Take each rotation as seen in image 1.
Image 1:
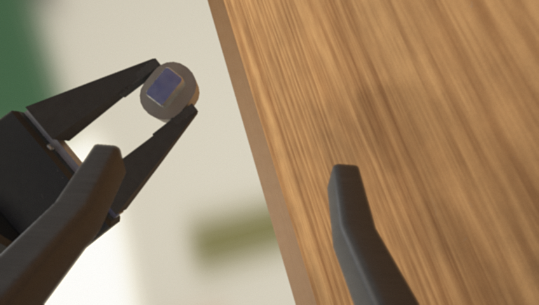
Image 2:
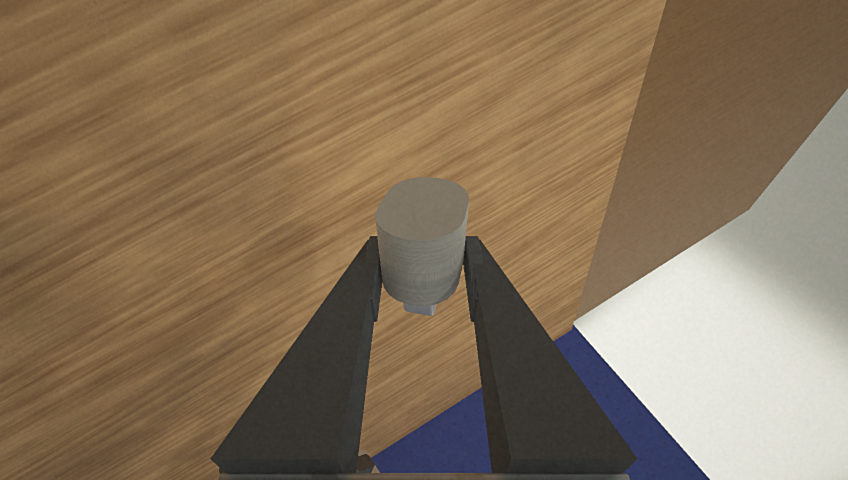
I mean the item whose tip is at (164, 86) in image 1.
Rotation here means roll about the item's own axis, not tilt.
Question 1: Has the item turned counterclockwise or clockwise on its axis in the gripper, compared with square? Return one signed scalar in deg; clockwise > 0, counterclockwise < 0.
-13
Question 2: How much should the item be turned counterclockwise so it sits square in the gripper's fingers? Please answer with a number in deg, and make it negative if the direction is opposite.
-13
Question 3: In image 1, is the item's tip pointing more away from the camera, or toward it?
toward
